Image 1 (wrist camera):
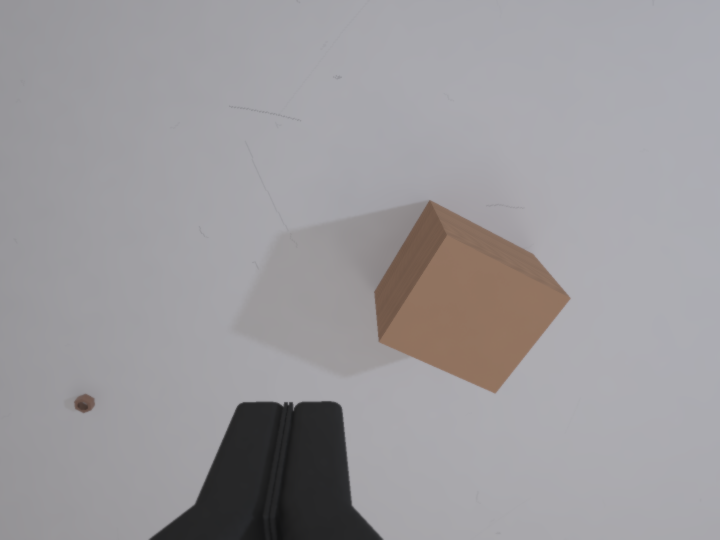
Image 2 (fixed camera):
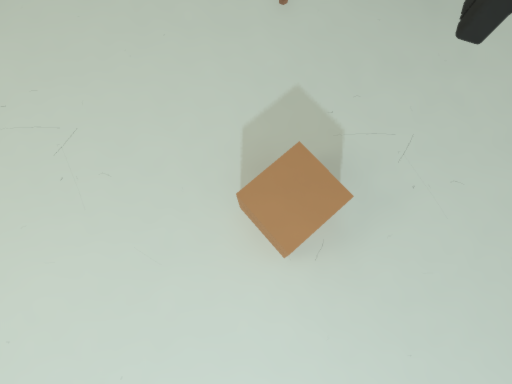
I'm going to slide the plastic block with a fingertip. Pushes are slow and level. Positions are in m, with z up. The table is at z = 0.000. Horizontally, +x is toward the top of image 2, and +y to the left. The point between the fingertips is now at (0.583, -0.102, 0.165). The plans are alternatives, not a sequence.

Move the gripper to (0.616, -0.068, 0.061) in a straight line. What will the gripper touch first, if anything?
Nothing

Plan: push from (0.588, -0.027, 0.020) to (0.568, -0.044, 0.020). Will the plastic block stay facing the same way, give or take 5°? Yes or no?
No

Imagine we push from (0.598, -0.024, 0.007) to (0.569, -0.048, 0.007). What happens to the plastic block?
It slides, and turns clockwise by about 20° (seen from above).

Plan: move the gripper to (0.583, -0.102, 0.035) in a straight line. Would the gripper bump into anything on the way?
No.

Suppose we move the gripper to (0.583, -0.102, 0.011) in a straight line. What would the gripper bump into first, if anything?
Nothing

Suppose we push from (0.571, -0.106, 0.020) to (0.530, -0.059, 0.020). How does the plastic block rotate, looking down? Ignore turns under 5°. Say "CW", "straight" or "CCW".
CW
